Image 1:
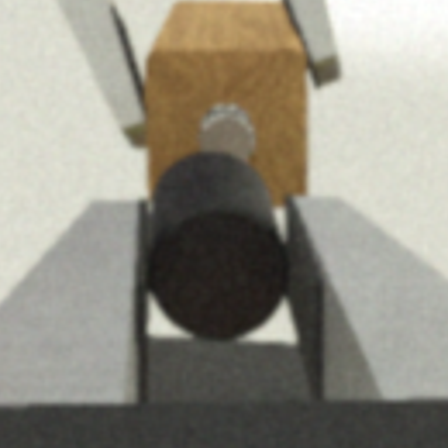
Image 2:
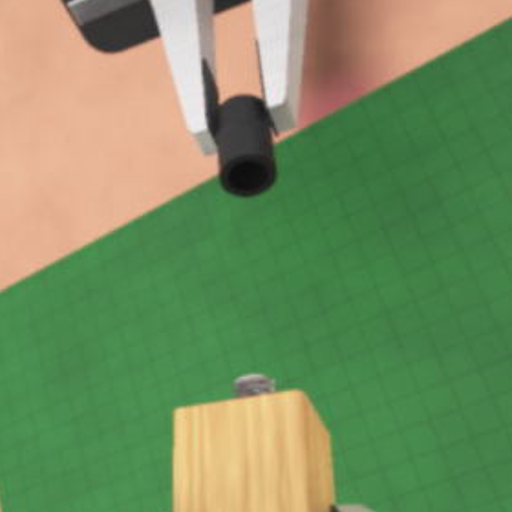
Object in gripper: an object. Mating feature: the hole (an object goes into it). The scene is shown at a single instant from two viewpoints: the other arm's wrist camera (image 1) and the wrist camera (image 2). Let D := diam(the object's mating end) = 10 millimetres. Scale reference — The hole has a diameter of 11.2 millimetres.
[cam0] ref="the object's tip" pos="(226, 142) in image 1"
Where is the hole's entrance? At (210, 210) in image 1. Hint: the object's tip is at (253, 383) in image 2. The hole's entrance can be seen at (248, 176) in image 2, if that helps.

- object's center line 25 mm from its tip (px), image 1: (227, 114)
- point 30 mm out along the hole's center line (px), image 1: (202, 152)
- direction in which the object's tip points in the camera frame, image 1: [-0.07, 0.09, -0.99]
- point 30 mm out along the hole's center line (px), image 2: (256, 263)
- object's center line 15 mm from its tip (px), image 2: (255, 441)
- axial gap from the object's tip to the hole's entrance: 60.3 mm
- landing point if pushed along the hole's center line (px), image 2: (237, 196)
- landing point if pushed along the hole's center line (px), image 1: (250, 255)
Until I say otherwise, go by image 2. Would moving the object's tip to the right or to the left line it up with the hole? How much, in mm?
3.5 mm right
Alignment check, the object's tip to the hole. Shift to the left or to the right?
right
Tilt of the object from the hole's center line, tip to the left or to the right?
right
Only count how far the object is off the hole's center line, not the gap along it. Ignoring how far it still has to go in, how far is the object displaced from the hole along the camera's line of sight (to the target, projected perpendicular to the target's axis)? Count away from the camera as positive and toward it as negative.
+7.1 mm
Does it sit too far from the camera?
Yes.
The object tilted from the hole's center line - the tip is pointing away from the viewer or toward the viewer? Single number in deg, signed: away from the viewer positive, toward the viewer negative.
-2
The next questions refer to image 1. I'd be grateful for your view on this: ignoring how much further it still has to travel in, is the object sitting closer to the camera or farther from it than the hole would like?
farther
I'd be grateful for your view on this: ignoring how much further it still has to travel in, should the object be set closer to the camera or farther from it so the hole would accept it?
closer
